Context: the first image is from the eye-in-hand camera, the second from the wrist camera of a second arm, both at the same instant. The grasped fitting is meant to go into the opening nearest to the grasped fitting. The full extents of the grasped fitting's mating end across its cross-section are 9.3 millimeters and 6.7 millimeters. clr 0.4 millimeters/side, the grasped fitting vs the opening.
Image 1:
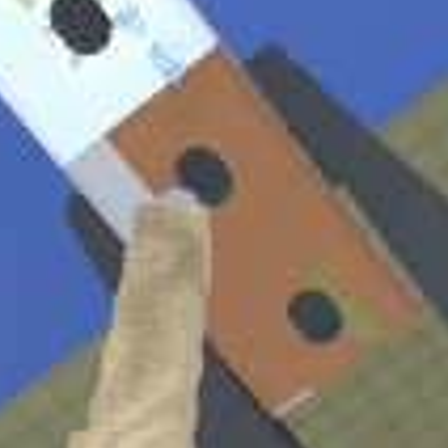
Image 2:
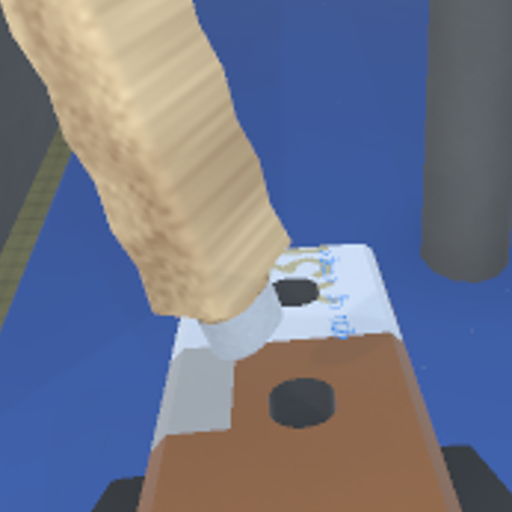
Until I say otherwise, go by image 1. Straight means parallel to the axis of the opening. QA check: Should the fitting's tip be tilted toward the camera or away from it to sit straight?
The tip should be tilted 15° away from the camera.

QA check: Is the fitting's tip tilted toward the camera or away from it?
The tip is tilted 15° toward the camera.

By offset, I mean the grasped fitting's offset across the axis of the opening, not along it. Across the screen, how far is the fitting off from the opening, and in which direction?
4.8 mm to the left

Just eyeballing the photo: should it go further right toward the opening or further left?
It should go further right.

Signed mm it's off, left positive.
4.8 mm

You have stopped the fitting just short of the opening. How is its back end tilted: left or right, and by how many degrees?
Left, 10°

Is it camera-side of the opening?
No.

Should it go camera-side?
Yes.

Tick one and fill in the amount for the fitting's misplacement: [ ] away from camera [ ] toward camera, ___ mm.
Away from camera, 2.4 mm

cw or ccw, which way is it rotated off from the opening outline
cw
